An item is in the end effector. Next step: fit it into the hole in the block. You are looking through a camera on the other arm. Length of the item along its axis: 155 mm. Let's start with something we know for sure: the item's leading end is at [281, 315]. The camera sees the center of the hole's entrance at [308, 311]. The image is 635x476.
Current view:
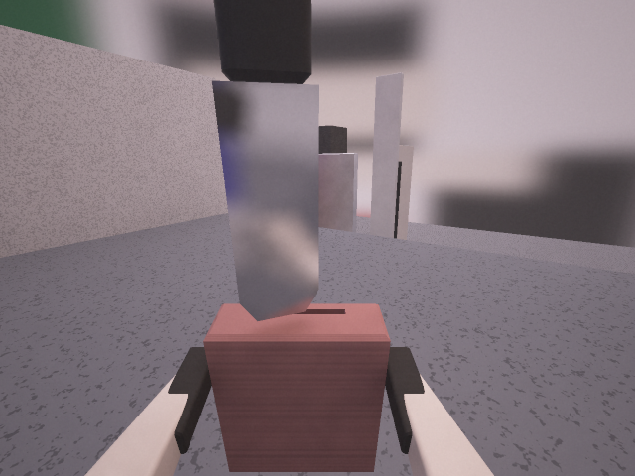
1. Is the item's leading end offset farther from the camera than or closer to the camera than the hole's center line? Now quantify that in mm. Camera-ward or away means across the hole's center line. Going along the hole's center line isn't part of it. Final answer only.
5 mm closer
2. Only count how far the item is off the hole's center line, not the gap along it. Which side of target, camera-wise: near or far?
Near.
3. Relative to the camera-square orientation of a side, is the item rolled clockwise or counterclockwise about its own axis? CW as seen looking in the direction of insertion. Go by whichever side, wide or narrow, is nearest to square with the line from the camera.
Counterclockwise
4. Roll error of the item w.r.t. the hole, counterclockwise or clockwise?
Counterclockwise
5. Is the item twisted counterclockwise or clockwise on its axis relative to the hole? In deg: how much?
19° counterclockwise
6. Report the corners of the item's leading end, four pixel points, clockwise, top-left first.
[257, 319], [304, 310], [304, 311], [257, 321]
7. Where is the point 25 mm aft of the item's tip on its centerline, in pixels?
[277, 245]
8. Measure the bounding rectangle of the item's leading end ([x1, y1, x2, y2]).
[257, 310, 304, 321]
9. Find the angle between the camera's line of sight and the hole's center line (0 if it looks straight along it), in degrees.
53
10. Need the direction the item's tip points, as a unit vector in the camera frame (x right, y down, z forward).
[0.00, 0.92, 0.38]
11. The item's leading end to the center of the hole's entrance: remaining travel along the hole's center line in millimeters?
3 mm
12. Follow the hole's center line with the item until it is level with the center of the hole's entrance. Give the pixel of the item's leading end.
[281, 322]
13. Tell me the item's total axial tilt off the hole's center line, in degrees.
0
